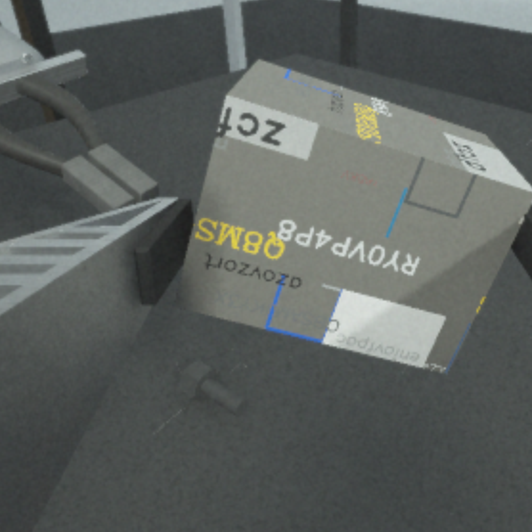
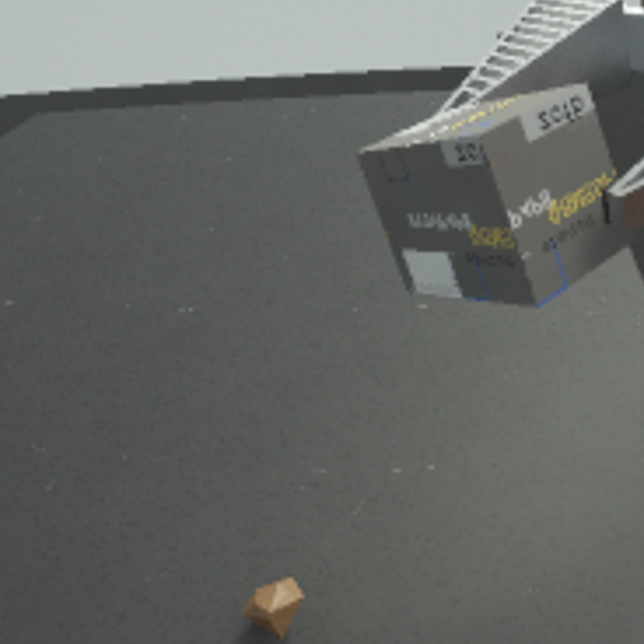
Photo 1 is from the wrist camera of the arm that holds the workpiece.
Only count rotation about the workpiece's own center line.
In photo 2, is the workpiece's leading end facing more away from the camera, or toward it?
toward
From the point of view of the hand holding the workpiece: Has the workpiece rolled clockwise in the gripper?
yes
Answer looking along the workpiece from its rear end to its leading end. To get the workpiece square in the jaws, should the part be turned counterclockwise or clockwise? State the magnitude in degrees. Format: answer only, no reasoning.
counterclockwise, 18°
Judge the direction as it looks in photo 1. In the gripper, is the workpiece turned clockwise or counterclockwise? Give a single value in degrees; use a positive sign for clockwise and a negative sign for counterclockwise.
+18
